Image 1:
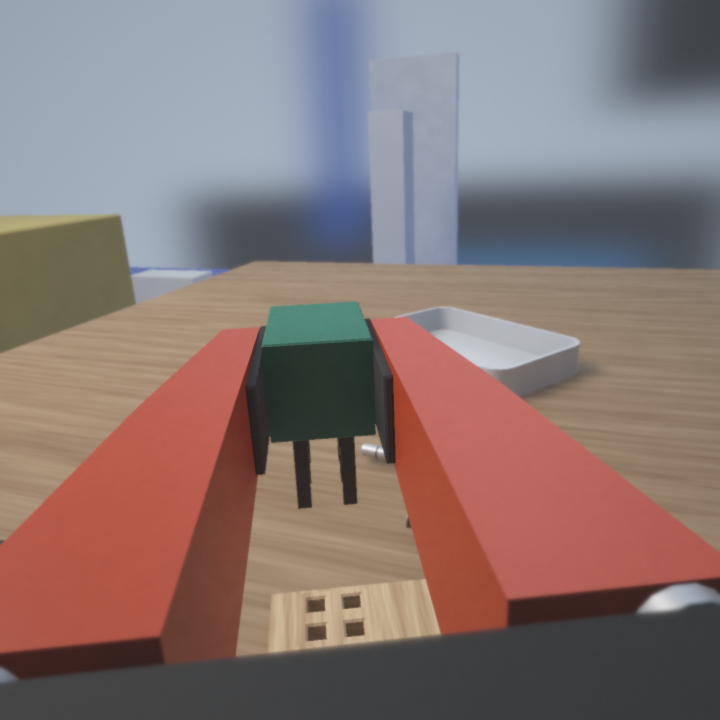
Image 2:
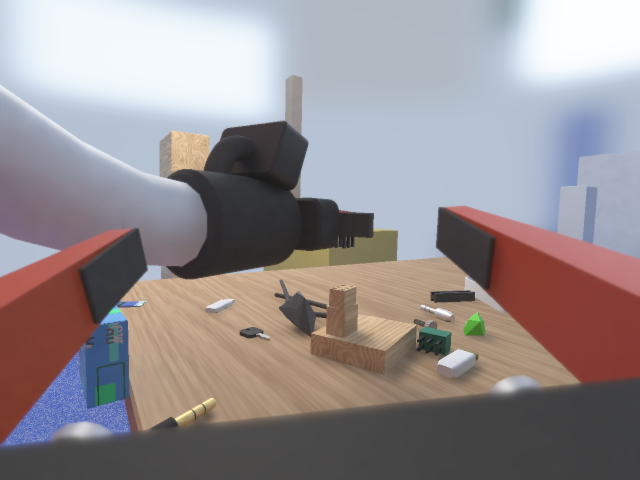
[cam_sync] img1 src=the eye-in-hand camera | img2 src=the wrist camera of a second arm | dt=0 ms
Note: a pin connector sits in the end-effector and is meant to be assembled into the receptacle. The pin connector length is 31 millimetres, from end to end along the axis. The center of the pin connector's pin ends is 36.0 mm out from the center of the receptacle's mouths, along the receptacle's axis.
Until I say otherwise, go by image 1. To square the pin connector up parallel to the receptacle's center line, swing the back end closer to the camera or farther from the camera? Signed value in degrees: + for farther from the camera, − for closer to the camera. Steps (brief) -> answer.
If it were straight, the pin connector would be seen about 59° from end-on
It's seen about 59° from end-on
Its back end leans 59 - 59 = 0°
So: 0
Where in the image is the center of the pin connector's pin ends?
x=326, y=479
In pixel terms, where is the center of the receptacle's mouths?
x=336, y=629
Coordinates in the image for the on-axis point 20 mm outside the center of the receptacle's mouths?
x=330, y=549
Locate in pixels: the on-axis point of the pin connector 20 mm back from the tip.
x=319, y=381
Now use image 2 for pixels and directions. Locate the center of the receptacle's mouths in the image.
x=343, y=287
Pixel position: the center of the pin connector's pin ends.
x=344, y=247
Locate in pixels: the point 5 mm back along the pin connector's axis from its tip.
x=344, y=241
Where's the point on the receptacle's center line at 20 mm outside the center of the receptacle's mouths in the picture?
x=343, y=265
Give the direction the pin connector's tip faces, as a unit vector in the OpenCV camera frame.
[-0.03, 1.00, 0.08]
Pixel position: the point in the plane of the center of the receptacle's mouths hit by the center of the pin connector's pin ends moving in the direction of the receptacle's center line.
x=343, y=287
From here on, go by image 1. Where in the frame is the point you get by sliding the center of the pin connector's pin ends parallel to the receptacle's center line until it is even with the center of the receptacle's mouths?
x=336, y=629
